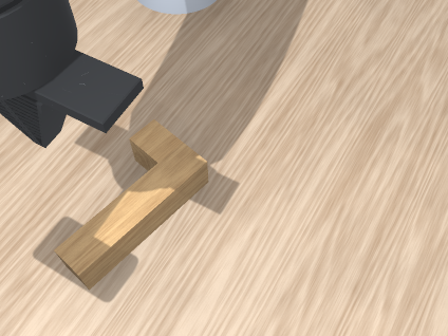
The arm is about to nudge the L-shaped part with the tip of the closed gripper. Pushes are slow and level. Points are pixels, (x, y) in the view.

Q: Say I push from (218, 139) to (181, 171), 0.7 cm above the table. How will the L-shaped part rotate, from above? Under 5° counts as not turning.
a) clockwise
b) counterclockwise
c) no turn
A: c
